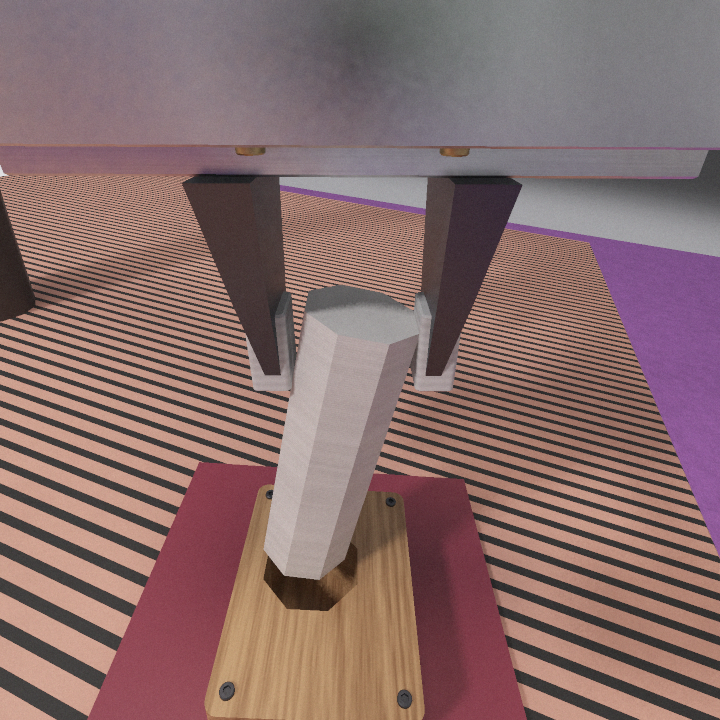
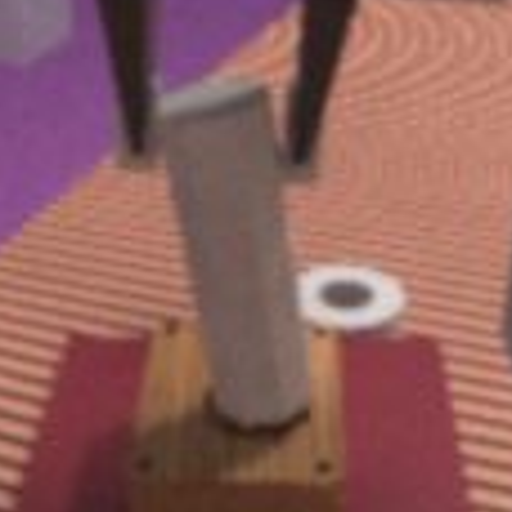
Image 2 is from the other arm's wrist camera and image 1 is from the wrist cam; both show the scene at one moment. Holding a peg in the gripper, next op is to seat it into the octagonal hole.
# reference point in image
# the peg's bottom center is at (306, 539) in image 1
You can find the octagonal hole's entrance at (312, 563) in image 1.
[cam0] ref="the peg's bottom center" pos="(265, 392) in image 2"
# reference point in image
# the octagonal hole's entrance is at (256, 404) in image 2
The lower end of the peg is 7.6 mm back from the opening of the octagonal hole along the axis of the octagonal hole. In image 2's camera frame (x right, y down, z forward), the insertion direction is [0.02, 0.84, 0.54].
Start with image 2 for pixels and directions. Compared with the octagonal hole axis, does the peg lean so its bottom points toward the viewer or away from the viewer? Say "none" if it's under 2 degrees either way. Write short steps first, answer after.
If it were straight, the peg would be seen about 52° from end-on
It's seen about 53° from end-on
Its tail end leans 53 - 52 = 1° away from the viewer, so its bottom points toward the viewer
Final answer: none

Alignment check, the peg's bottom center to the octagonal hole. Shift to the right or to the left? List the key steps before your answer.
Bottom at (265, 392), octagonal hole at (256, 404)
Gap along the axis ≈ 7.6 mm
Pushed straight in, it lands at (265, 413)
Its miss has a component of 9.0 px to the right
Scale that way ≈ 3.41 px/mm
Offset = 9.0 / 3.41 = 2.6 mm
Final answer: left

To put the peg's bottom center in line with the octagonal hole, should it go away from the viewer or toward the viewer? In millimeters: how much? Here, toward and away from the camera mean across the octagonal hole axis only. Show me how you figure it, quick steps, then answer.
Image 2: bottom at (265, 392), octagonal hole at (256, 404)
Image 1: bottom at (306, 539), octagonal hole at (312, 563)
Let g be the gap along the axis, d the offset away from image 2's camera, and s the offset to the right in image 2
s ≈ 2.6 mm
In image 2 it looks 3.5 mm out along the axis: 0.79 g + 0.62 d = 3.5
In image 1 it looks 7.5 mm out along the axis: 0.53 g - 0.84 d + 0.01 s = 7.5
Solving: g = 7.6 mm, d = -4.1 mm
Final answer: away, 4.1 mm

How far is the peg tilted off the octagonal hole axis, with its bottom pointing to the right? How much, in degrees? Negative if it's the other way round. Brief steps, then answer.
Bottom at (265, 392)
50 mm back along its center line: (238, 242)
If it were straight, that would be at (263, 241)
The difference has a component of 25.2 px to the left
At about 3.84 px/mm, that's 25.2 / 3.84 = 6.6 mm
Its tail end leans asin(6.6 / 50) = 8° that way, so its bottom points to the right
Final answer: +8

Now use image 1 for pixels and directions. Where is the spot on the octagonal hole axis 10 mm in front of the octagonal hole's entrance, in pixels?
(313, 545)

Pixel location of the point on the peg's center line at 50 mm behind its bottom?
(332, 434)

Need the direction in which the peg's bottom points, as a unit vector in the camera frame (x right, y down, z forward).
[-0.21, 0.83, 0.51]

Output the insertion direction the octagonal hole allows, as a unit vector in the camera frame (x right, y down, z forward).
[-0.08, 0.85, 0.52]

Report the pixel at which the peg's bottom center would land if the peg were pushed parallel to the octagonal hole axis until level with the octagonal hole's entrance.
(305, 552)
